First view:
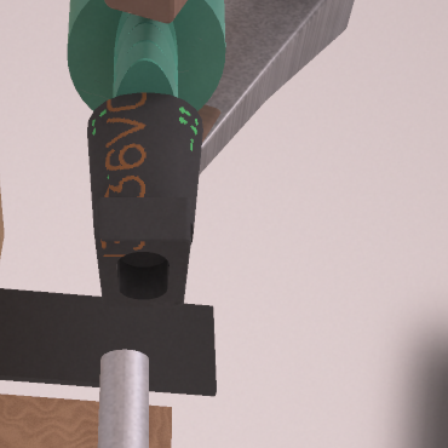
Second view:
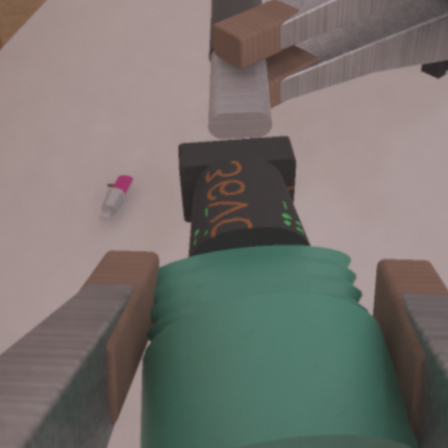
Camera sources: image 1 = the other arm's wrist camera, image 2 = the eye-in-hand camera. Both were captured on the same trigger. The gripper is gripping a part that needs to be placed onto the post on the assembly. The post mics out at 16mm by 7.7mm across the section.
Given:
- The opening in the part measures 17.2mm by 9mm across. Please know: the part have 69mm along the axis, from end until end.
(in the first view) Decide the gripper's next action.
Swing the part's tail end 5° to the far side, pivoting on its leading end. Move the part 2.9 mm left and 1.4 mm to the near side. Then slide it straight on.
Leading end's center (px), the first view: (143, 277)
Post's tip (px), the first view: (124, 372)
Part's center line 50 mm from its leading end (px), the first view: (146, 54)
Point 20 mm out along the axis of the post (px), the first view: (126, 270)
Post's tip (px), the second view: (240, 125)
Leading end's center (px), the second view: (234, 167)
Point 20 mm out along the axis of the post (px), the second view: (241, 178)
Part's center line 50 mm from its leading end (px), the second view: (266, 369)
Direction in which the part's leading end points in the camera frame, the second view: [-0.12, -0.64, 0.76]
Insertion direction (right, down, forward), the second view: [-0.04, -0.65, 0.76]
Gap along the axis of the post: 19.5 mm
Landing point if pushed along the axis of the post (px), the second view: (234, 116)
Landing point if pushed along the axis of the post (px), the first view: (142, 376)
